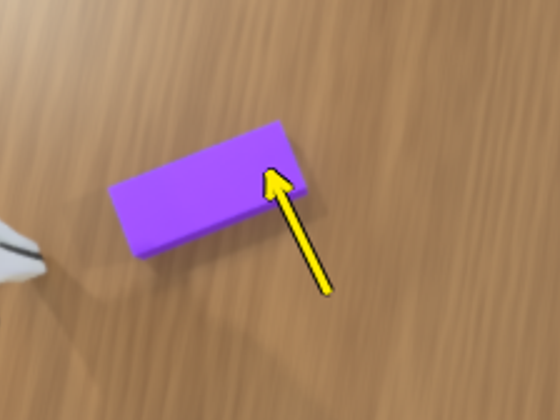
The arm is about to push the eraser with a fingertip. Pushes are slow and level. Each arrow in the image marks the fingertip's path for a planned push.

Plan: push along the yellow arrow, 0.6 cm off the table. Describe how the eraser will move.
It slides, and turns counterclockwise by about 20° (seen from above).
